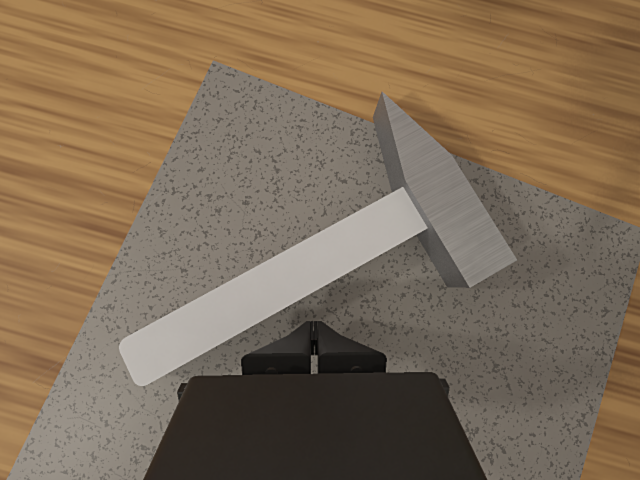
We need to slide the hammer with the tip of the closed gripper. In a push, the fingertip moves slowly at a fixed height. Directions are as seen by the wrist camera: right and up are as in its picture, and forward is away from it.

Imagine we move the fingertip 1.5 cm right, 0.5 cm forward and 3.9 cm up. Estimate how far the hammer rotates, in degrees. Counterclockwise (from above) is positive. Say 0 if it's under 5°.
-11
